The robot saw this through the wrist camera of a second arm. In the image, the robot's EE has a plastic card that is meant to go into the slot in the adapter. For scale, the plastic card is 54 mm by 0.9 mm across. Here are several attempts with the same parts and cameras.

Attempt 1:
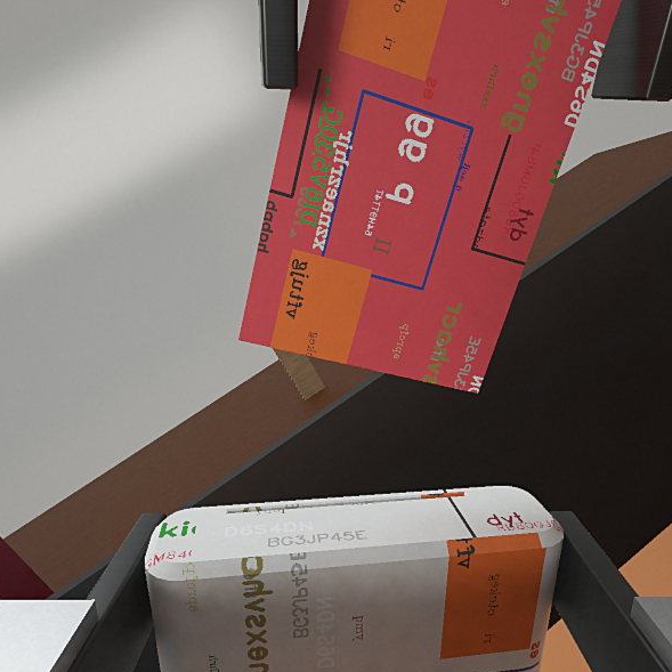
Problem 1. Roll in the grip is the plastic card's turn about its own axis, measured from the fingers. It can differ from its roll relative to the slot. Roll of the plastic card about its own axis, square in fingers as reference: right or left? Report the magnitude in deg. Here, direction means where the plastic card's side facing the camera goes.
0°
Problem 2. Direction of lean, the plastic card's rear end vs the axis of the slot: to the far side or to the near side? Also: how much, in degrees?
3° to the far side
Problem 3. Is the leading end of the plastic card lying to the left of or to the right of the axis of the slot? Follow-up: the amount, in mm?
2.6 mm right
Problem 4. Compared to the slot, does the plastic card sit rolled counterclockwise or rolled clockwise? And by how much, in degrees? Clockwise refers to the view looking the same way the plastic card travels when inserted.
0°
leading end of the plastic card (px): (363, 367)
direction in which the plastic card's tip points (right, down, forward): [-0.26, 0.91, 0.32]
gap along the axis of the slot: 30.3 mm

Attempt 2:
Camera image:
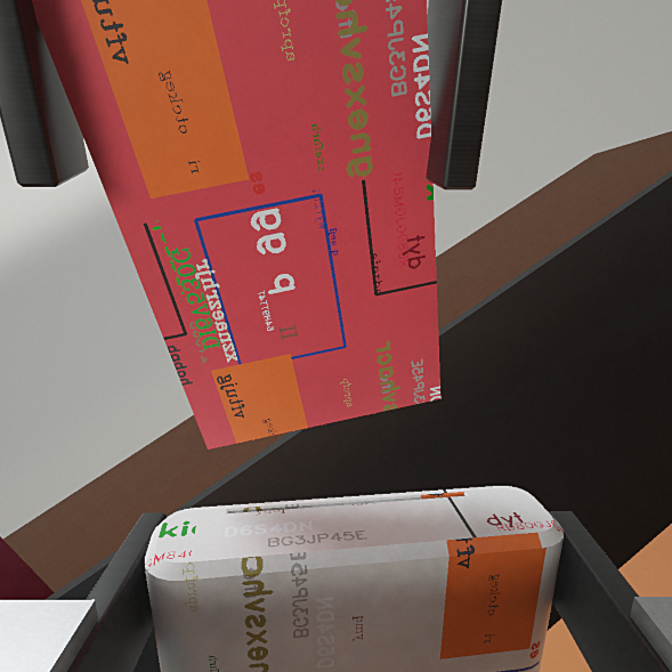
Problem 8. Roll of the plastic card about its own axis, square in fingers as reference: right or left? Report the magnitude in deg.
2° right
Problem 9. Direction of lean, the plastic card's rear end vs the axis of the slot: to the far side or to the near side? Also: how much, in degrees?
17° to the near side
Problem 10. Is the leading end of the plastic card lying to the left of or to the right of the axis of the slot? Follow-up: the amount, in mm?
5.7 mm left
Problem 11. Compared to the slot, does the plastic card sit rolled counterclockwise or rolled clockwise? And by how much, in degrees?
0°
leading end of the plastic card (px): (325, 423)
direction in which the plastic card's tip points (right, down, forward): [0.14, 0.77, 0.62]
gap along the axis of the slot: 16.4 mm

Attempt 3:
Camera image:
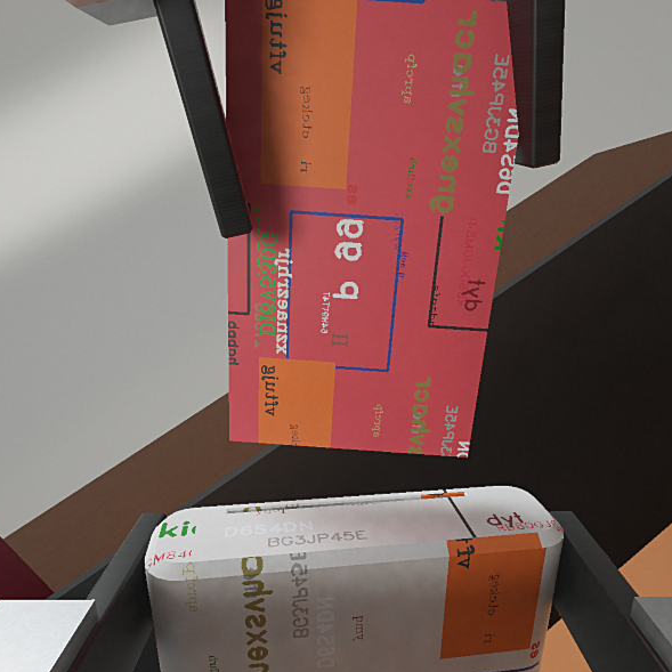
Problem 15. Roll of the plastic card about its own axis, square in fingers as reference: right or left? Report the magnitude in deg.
10° left
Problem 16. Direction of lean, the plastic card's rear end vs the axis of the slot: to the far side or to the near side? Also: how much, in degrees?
1° to the far side
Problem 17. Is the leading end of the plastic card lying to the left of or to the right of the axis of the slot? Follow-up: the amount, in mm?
0.6 mm left
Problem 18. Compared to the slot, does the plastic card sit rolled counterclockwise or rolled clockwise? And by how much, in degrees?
10° clockwise
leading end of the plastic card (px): (348, 448)
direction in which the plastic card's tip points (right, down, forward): [-0.06, 0.93, 0.35]
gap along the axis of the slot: 11.1 mm

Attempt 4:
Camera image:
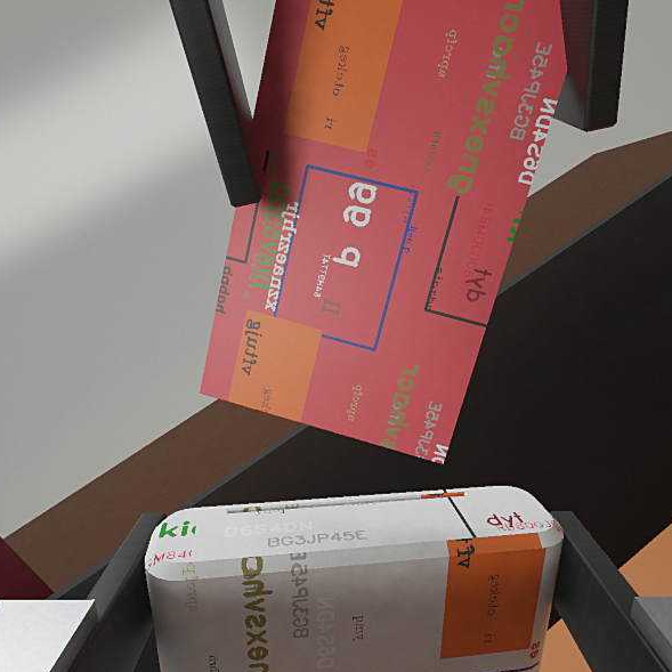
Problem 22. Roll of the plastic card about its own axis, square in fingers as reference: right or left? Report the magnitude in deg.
8° left
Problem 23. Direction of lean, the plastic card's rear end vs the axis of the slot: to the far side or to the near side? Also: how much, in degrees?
7° to the far side
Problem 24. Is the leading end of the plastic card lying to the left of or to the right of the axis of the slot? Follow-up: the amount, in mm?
6.9 mm left
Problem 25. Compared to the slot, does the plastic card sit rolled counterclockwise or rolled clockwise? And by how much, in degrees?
19° clockwise
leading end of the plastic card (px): (318, 427)
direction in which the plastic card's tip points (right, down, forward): [-0.25, 0.94, 0.24]
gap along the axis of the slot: 18.8 mm

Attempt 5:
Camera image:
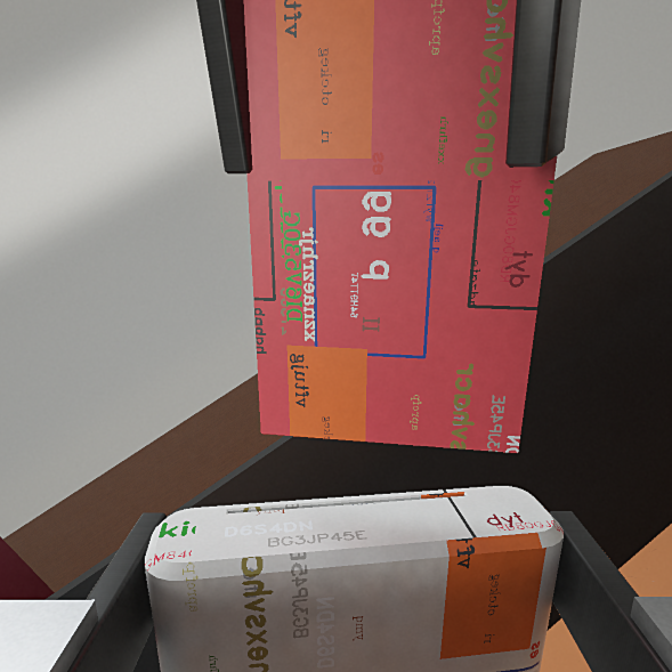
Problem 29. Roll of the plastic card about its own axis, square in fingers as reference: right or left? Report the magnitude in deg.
17° right
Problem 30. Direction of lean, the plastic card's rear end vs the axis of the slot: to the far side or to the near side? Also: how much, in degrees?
0°
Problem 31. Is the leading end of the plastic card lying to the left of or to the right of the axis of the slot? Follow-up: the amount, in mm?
7.2 mm right
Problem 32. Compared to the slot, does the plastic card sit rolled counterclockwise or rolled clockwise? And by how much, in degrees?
19° clockwise
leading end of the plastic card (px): (384, 442)
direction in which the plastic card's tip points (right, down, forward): [0.00, 0.93, 0.36]
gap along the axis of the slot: 16.2 mm

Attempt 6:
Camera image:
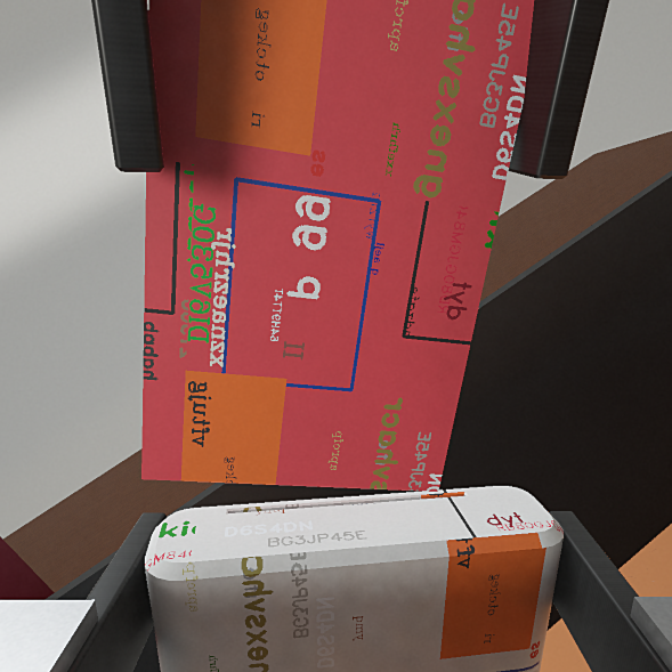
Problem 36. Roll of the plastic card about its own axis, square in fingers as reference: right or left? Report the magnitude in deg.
7° left
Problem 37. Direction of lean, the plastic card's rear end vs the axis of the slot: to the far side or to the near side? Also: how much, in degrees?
1° to the far side
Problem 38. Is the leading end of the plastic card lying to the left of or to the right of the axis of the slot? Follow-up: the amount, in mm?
10.6 mm left
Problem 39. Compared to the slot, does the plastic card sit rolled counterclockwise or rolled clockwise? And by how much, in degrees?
1° counterclockwise
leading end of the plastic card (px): (297, 485)
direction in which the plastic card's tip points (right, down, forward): [-0.13, 0.93, 0.33]
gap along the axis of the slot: 15.4 mm

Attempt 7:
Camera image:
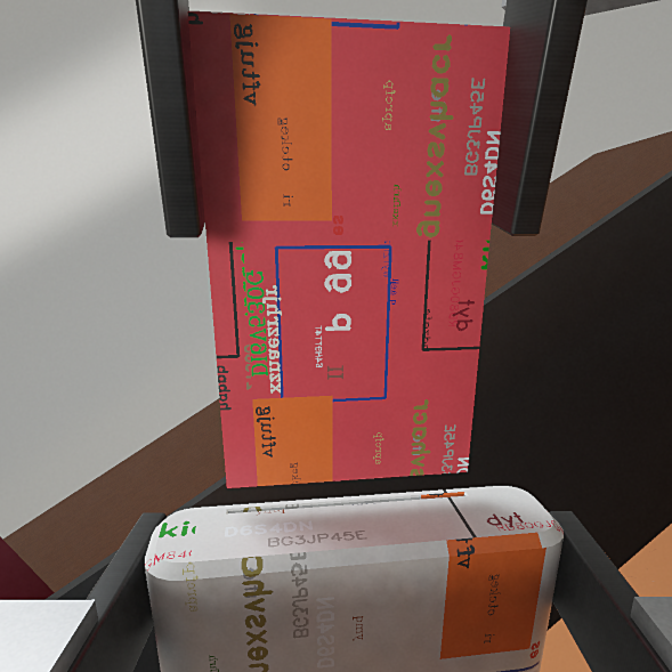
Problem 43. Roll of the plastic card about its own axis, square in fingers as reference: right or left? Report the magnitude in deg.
0°
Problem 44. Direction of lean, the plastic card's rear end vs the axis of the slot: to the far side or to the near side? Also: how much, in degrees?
0°
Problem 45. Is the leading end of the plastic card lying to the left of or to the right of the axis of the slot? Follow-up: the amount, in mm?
0.0 mm
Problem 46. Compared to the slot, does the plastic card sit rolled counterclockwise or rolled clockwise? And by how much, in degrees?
0°
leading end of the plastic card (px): (350, 479)
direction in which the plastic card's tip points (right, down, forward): [0.00, 0.93, 0.36]
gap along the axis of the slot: 5.8 mm
